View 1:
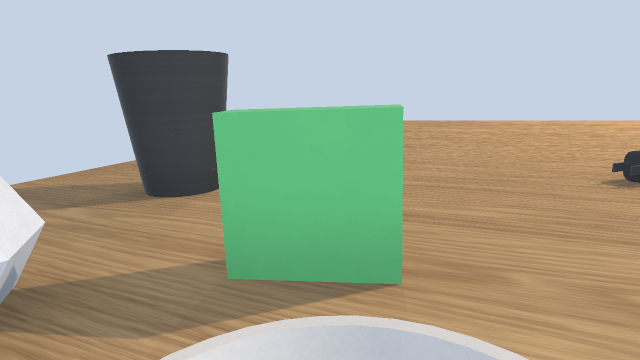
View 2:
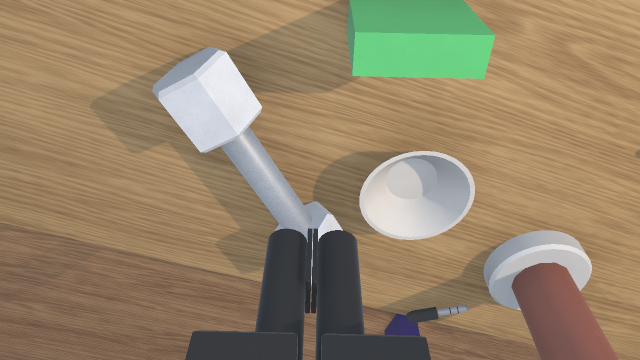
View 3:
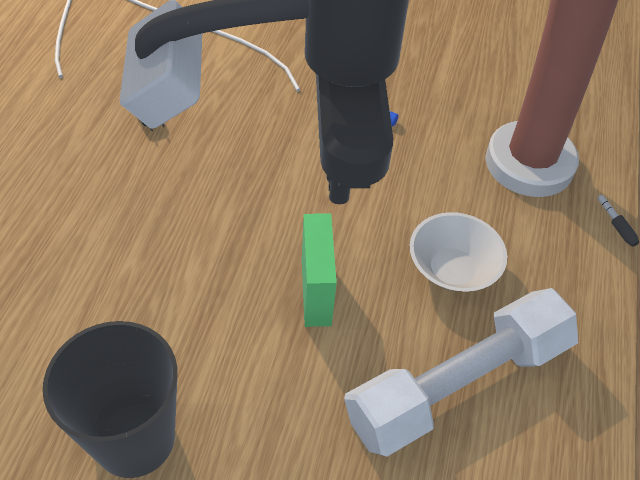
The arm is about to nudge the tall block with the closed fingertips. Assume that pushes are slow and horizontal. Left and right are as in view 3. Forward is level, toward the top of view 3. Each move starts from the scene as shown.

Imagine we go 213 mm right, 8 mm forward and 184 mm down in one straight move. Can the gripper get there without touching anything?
No

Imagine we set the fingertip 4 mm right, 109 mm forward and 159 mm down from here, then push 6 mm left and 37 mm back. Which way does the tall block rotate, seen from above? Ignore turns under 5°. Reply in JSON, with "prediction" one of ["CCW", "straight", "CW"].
{"prediction": "straight"}

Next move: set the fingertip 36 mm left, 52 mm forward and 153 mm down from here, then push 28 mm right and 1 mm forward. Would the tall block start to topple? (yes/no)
yes

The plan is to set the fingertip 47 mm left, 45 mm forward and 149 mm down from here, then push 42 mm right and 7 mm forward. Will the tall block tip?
Yes.

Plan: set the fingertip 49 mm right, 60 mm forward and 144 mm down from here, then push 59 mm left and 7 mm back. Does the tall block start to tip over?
Yes.

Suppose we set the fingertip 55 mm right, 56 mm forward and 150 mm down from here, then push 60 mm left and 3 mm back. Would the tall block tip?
Yes
